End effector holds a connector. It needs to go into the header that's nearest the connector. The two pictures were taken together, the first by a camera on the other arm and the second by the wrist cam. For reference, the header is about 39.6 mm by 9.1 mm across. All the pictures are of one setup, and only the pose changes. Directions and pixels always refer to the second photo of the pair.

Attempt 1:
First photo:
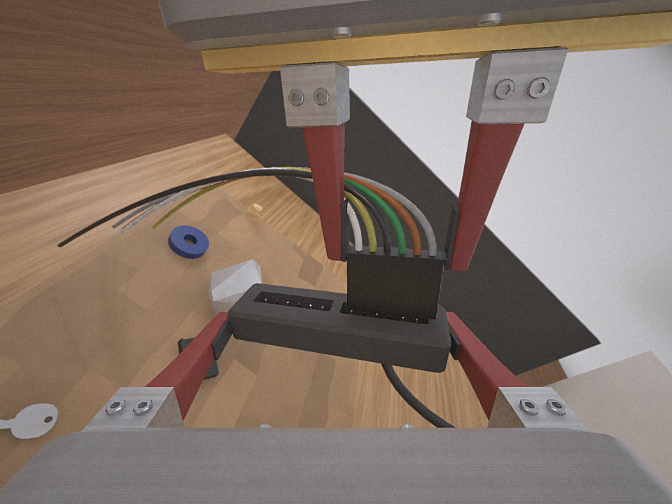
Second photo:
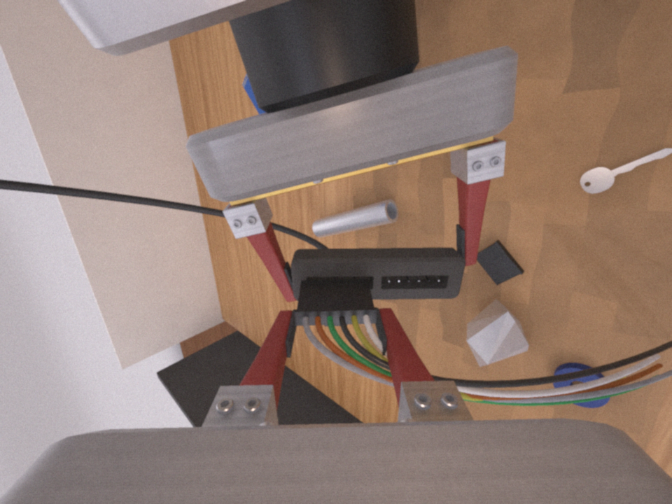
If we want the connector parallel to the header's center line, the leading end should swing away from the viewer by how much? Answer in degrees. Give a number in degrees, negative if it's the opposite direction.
3
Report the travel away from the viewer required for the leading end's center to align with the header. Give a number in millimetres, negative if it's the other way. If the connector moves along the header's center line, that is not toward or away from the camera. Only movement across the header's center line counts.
0

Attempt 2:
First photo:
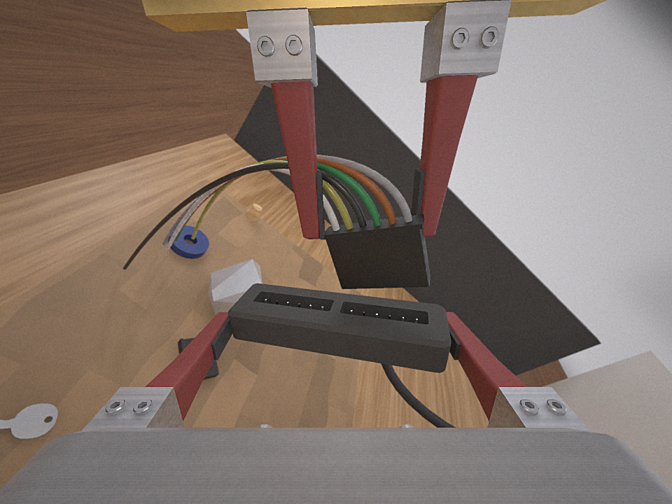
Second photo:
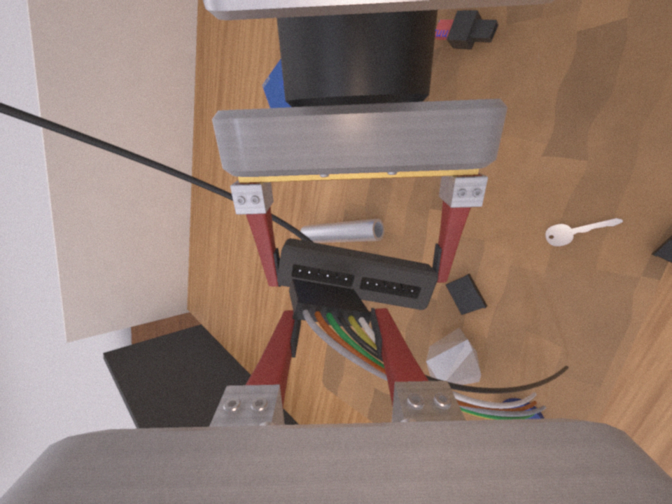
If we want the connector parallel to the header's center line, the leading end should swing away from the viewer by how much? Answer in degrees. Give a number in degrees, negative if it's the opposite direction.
-2
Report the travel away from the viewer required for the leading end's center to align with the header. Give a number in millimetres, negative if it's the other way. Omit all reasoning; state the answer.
-2

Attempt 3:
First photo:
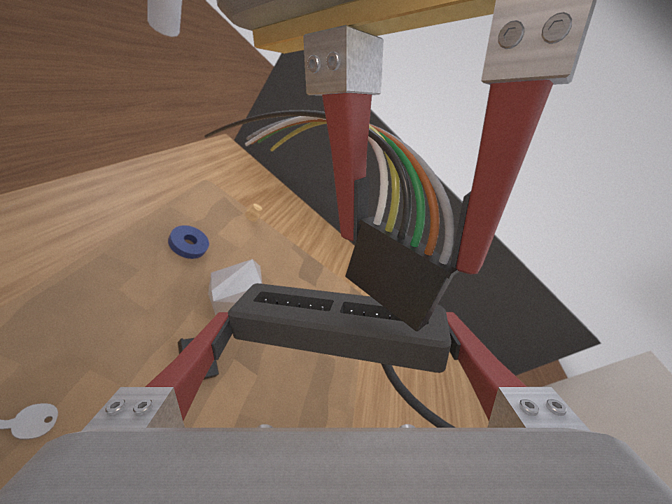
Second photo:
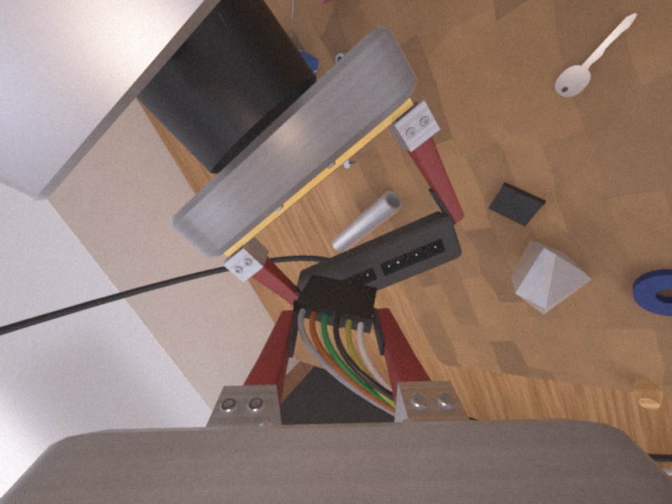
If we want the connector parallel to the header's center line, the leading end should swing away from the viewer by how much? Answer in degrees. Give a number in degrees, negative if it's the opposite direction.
5
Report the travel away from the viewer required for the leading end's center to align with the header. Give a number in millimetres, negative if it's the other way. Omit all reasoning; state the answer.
6

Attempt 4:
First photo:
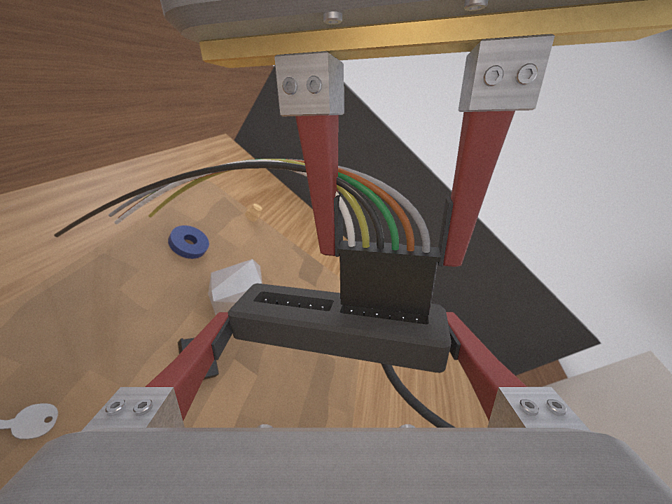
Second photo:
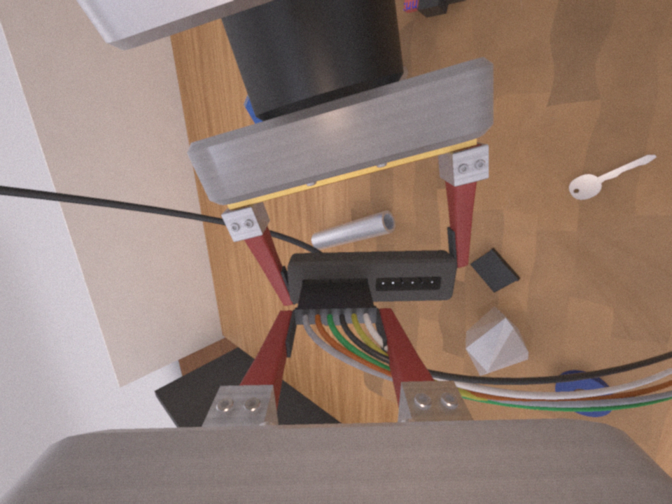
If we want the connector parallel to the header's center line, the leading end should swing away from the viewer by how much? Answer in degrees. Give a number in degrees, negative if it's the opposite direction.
0
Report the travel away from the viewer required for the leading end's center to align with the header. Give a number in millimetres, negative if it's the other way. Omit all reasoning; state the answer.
0

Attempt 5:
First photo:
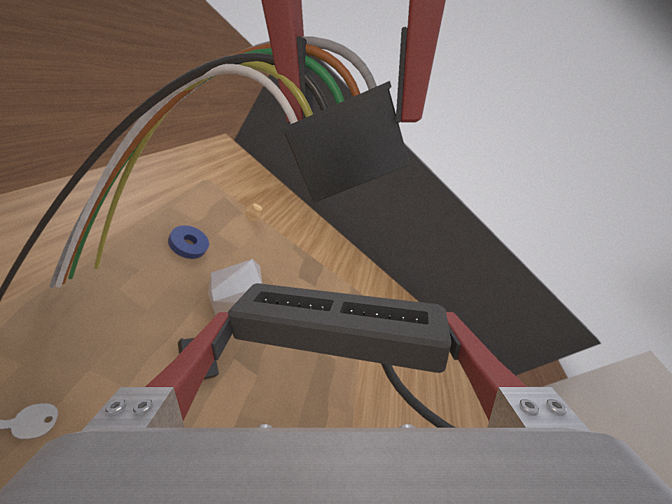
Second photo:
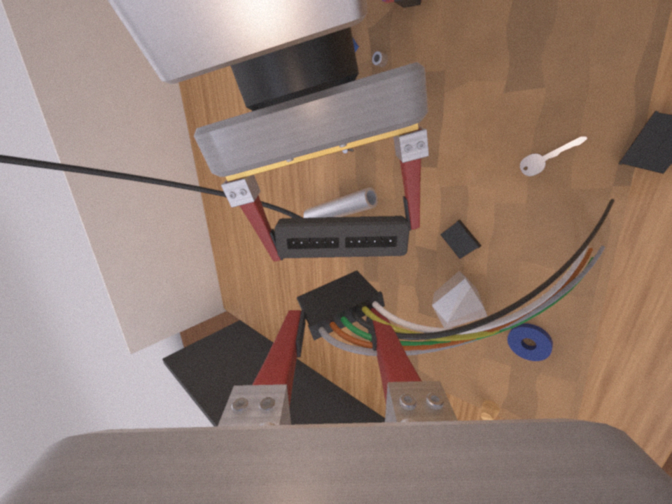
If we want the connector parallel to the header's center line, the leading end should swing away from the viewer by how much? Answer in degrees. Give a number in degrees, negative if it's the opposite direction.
-3
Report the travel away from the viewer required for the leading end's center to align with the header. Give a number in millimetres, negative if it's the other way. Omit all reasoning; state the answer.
-3

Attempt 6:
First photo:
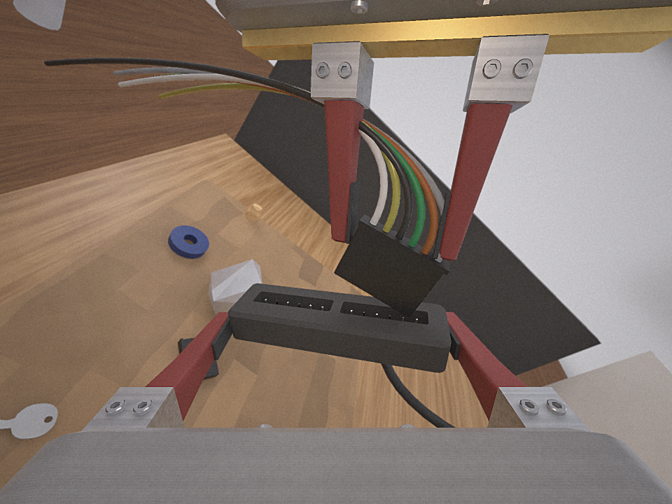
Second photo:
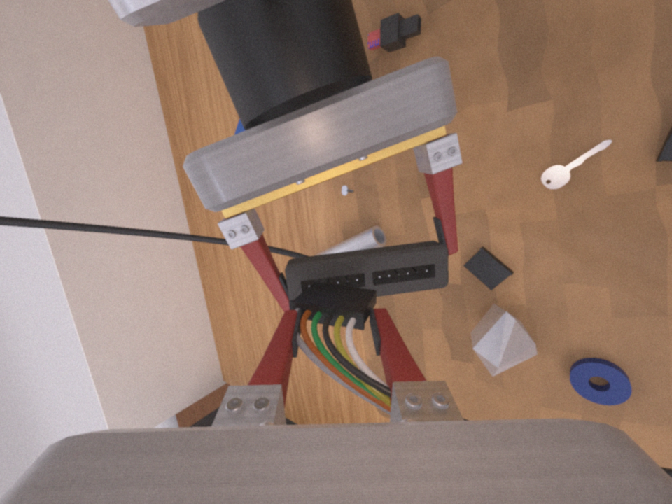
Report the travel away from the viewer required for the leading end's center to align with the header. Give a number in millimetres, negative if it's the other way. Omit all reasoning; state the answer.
-3
